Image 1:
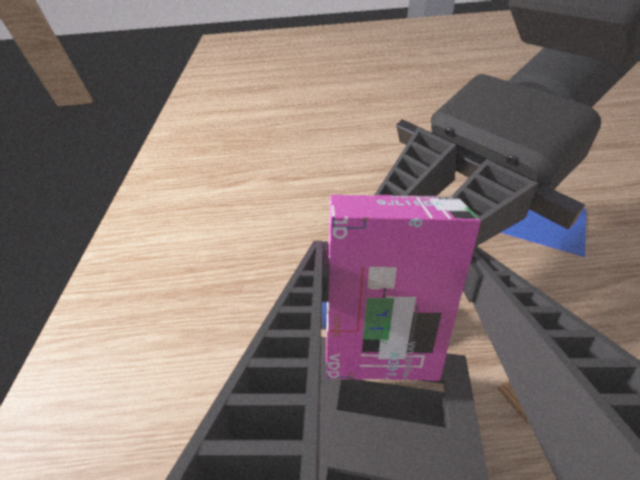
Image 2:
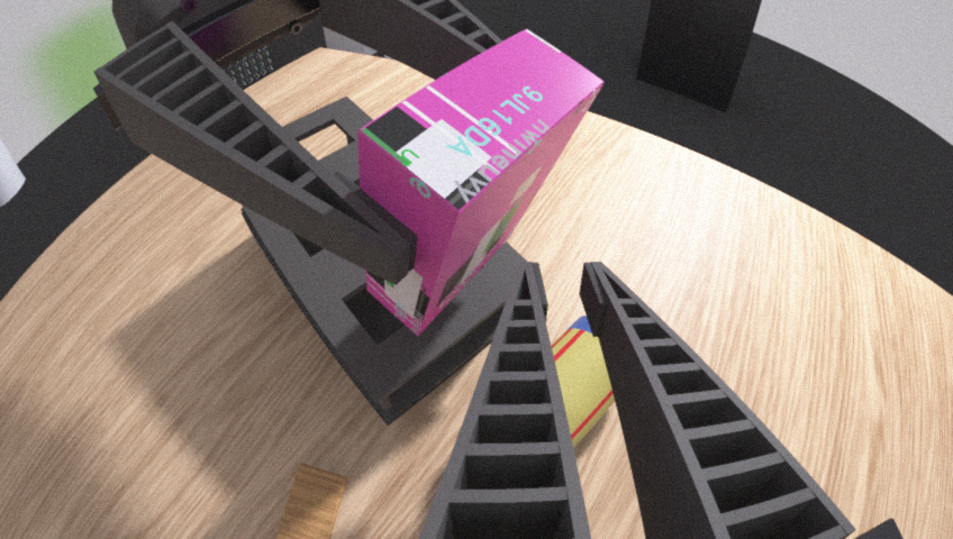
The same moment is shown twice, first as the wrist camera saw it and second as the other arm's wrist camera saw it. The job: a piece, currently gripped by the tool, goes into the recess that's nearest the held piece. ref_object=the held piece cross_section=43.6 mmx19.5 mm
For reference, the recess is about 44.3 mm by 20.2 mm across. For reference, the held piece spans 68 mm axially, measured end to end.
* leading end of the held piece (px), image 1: (379, 360)
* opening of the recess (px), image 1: (392, 394)
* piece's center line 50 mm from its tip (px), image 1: (393, 254)
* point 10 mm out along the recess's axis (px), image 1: (394, 381)
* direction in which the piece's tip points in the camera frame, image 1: [-0.02, 0.89, 0.46]
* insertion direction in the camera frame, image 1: [0.02, 0.80, 0.60]
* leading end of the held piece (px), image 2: (442, 262)
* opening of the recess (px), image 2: (413, 282)
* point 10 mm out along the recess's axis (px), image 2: (412, 267)
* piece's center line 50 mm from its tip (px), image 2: (477, 160)
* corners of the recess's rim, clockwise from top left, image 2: (340, 298), (445, 229), (483, 267), (377, 345)
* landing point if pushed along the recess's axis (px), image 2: (440, 284)
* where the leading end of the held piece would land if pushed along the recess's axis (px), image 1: (377, 378)
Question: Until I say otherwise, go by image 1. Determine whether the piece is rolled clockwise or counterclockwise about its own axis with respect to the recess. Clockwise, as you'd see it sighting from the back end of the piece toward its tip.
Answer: counterclockwise
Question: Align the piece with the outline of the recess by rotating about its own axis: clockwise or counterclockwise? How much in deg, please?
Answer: clockwise, 9.7 deg
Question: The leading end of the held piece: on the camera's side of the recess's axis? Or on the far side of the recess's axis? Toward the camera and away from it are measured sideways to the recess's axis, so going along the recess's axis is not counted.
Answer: far side
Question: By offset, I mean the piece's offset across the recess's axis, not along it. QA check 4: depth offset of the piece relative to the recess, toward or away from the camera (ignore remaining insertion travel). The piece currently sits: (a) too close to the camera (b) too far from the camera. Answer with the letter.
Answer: b
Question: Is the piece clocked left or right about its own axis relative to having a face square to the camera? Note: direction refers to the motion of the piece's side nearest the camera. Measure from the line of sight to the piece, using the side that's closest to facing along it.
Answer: right
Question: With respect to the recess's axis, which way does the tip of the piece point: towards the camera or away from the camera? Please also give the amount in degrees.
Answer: towards, 9.9 deg
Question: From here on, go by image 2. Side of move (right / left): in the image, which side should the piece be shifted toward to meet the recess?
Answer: Left
